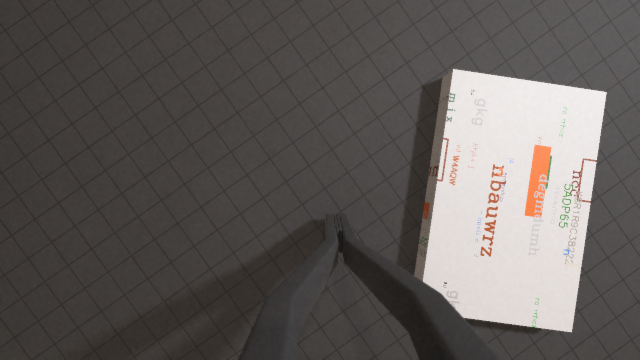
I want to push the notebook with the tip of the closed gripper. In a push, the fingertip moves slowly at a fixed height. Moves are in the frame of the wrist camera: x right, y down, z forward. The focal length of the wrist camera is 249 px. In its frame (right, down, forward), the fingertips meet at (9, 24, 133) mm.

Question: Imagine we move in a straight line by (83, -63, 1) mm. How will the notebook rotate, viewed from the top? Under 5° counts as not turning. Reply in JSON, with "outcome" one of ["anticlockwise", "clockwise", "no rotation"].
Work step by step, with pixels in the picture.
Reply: The push goes from (336, 224) to (489, 106).
In the picture, it goes mostly right.
The center of mass is at (504, 200).
The push's line passes above the center of mass.
Pushing right, above the center of mass, turns it clockwise.
Answer: {"outcome": "clockwise"}
